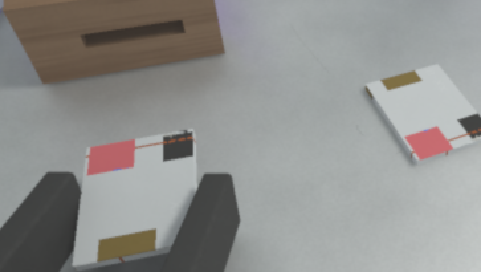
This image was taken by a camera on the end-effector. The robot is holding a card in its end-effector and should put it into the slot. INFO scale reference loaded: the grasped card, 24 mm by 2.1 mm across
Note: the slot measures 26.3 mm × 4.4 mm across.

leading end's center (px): (142, 140)
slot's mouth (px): (134, 33)
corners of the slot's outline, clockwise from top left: (79, 35), (181, 19), (185, 32), (85, 48)
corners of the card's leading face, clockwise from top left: (87, 147), (192, 128), (195, 134), (91, 153)
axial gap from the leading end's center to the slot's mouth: 40 mm
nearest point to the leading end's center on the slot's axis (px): (149, 136)
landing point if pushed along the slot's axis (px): (128, 37)
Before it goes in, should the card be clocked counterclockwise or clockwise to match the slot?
clockwise
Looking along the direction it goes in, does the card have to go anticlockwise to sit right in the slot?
No
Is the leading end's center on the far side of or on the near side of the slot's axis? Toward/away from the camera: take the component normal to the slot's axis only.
far side
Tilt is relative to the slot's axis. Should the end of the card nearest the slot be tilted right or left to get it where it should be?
left
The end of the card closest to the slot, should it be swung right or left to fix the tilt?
It should be swung left.
